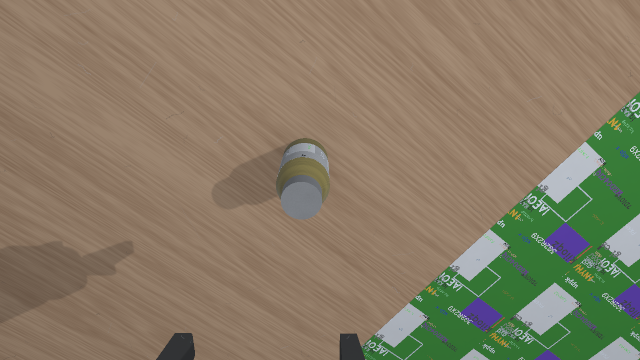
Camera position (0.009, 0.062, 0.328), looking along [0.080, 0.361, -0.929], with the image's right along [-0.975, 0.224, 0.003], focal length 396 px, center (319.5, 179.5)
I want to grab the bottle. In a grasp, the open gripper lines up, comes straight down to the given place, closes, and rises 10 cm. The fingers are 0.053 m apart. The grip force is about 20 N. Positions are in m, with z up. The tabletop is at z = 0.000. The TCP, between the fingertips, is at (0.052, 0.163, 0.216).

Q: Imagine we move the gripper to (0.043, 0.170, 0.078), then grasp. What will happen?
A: It's held firmly, and lifts cleanly.
